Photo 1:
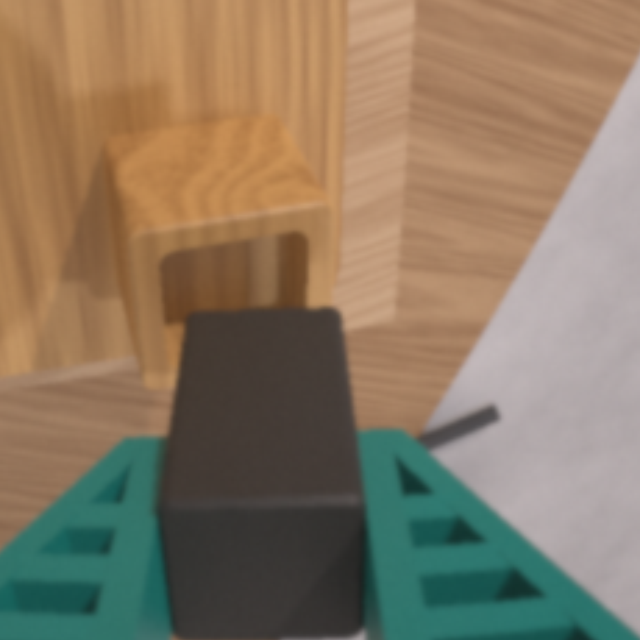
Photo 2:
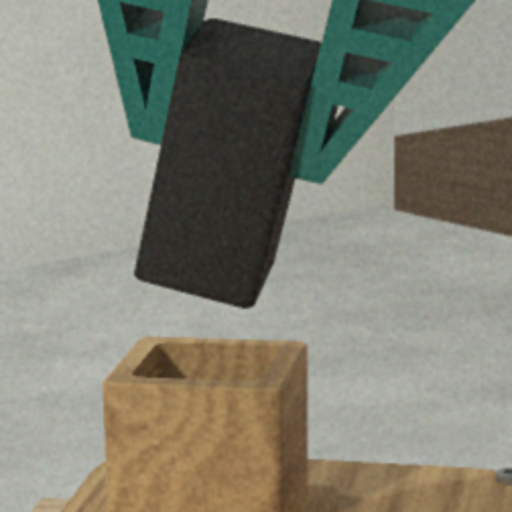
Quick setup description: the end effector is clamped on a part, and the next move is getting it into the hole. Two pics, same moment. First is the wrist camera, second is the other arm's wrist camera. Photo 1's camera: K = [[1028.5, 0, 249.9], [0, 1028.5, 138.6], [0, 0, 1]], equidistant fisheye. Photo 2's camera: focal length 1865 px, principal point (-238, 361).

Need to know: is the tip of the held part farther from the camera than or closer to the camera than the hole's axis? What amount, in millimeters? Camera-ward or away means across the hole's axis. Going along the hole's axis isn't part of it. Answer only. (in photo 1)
Farther, 0.2 mm

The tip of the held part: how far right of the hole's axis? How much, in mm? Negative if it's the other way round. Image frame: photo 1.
0.1

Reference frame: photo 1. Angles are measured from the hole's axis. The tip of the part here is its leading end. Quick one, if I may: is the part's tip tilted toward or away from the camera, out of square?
Away

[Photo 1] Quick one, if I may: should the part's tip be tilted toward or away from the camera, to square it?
Toward

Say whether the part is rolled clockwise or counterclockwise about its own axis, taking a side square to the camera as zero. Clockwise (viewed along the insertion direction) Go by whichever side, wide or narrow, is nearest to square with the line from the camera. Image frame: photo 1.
Counterclockwise
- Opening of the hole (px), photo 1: (236, 302)
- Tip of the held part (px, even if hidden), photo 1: (266, 373)
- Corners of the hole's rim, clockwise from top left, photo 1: (157, 253), (309, 228), (307, 344), (168, 370)
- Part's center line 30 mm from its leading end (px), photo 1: (264, 547)
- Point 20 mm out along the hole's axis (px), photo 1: (280, 411)
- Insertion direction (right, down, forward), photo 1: [-0.25, -0.47, 0.84]
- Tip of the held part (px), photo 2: (204, 270)
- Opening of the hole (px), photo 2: (206, 361)
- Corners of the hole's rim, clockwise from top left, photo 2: (157, 342), (282, 345), (260, 381), (128, 376)
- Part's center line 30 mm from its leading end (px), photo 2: (249, 77)
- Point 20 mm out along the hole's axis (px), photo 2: (203, 226)
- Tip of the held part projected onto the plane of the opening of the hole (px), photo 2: (206, 360)
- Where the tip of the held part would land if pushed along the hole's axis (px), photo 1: (237, 302)
